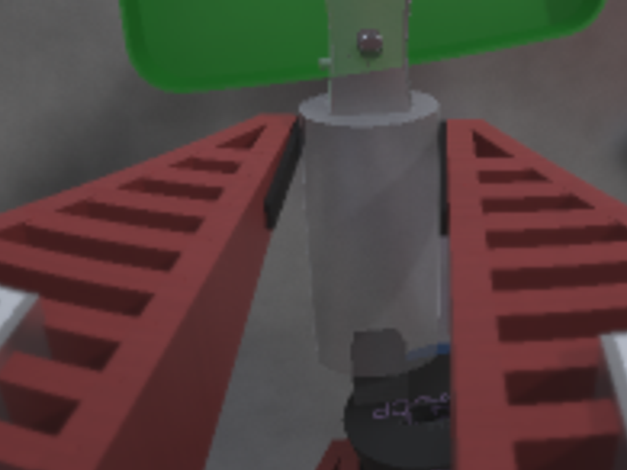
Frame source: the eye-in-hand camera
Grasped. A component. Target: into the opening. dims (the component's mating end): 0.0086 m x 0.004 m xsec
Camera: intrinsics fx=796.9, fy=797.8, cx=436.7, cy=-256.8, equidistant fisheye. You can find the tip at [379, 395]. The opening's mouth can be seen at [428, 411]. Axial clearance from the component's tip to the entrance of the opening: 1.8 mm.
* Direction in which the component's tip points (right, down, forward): [0.00, 1.00, -0.03]
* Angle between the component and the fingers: 90 degrees
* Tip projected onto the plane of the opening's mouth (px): [382, 402]
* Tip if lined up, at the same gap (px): [425, 404]

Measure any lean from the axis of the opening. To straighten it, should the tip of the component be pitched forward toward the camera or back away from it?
The tip should be pitched forward toward the camera.

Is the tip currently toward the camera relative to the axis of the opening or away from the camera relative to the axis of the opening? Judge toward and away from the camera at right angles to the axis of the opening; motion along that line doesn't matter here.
Away

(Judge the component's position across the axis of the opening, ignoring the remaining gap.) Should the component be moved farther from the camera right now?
No

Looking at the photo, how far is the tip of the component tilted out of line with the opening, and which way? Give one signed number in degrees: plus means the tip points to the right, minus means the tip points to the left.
-14°

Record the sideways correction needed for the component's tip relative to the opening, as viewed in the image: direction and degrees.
Right, 14°
